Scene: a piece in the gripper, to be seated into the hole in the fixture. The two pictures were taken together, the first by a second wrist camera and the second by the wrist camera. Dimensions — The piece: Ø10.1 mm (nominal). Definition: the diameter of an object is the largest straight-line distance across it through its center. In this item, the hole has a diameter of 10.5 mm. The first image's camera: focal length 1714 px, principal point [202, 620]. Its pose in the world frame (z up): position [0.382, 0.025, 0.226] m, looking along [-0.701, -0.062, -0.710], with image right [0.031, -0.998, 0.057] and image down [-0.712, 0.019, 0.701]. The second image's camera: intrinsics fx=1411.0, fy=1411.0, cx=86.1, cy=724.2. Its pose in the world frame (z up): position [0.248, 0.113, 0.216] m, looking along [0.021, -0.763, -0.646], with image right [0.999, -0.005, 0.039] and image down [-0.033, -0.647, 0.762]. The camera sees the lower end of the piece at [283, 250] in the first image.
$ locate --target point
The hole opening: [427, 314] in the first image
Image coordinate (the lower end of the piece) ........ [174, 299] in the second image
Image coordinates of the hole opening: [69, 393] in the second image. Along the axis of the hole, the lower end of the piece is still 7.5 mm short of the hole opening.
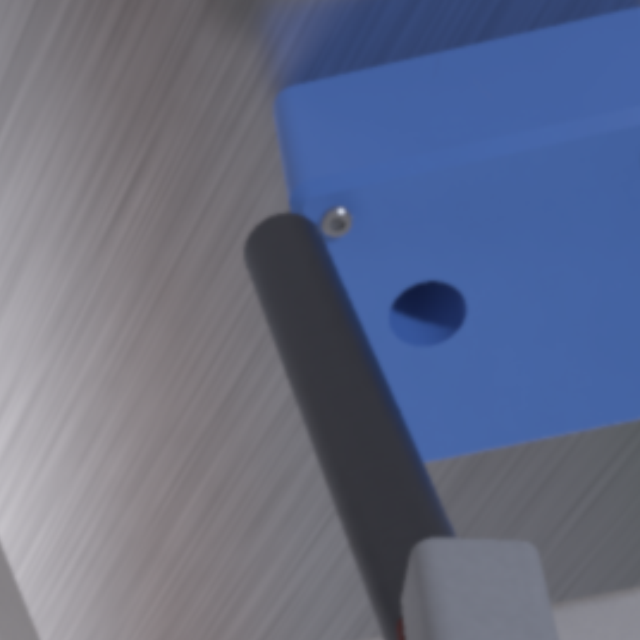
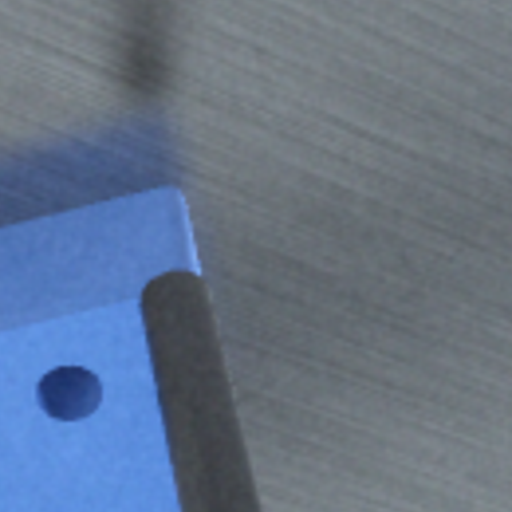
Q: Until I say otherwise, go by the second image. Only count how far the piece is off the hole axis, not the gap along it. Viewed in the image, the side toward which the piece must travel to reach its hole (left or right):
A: Left

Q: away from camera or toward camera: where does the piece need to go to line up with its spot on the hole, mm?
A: away from camera, 19.6 mm

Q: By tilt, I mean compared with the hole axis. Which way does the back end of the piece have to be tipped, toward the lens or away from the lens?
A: Toward the lens
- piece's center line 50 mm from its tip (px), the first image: [380, 488]
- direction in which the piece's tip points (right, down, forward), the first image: [-0.16, -0.64, 0.75]
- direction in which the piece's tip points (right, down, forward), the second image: [-0.11, -0.82, 0.56]
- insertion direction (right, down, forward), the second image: [-0.04, -0.76, 0.65]
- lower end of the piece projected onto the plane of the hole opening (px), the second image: [170, 270]
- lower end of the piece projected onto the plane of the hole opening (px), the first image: [278, 217]

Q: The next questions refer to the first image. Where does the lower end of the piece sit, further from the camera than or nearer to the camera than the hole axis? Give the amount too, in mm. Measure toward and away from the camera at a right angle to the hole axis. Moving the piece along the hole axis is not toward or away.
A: nearer, 19.9 mm
